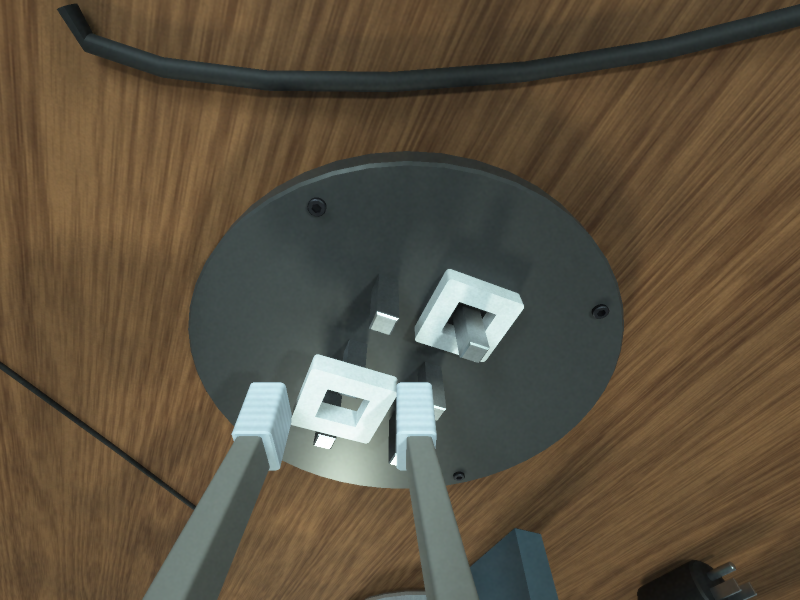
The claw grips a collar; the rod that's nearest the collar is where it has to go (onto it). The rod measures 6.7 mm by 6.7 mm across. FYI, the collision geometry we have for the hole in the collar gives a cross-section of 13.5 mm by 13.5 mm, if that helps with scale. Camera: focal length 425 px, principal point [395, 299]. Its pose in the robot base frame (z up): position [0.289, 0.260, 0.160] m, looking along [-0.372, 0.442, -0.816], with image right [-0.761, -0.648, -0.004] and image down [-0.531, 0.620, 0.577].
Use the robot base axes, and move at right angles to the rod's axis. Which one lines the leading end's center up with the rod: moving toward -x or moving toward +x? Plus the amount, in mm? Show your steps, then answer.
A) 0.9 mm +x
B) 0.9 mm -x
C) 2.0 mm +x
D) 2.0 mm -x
Move to the right ≈ 1.9 mm, along [-0.85, -0.53, 0.00]
Move away from the viewer ≈ -1.3 mm, along [-0.53, 0.85, 0.00]
x: 1.9 × -0.85 + -1.3 × -0.53 = -0.9 mm
Final answer: B

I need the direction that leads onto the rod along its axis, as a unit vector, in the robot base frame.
[0.00, 0.00, -1.00]

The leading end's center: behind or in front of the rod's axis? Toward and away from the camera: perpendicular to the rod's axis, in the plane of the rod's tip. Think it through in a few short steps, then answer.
Leading end at [344, 393], rod at [350, 390]
Gap along the axis ≈ 0.2 mm
Pushed straight on, it lands at [344, 392]
Its miss has a component of 2.9 px away from the viewer
Scale that way ≈ 2.14 px/mm
Offset = 2.9 / 2.14 = 1.4 mm
Final answer: behind

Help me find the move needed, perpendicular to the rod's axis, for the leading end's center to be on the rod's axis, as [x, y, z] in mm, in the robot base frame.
[-0.9, -2.2, 0.0]

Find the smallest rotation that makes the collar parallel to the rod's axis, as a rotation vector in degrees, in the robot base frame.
[0, 0, 0]

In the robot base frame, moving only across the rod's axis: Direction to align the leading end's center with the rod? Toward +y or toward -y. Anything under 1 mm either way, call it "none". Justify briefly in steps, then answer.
Move to the right ≈ 1.9 mm, along [-0.85, -0.53, 0.00]
Move away from the viewer ≈ -1.3 mm, along [-0.53, 0.85, 0.00]
y: 1.9 × -0.53 + -1.3 × 0.85 = -2.1 mm
Final answer: -y

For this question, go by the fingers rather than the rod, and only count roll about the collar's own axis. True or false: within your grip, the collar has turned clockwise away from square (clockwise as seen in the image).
True

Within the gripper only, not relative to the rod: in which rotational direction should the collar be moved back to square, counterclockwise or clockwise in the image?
Counterclockwise

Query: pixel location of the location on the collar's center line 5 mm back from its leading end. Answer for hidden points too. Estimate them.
[342, 405]

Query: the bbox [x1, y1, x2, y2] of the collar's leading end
[292, 352, 398, 428]

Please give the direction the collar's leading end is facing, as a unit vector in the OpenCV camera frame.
[0.00, -0.58, 0.82]

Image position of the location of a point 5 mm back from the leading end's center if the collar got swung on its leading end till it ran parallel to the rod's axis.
[342, 405]

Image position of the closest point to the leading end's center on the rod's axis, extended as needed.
[350, 391]
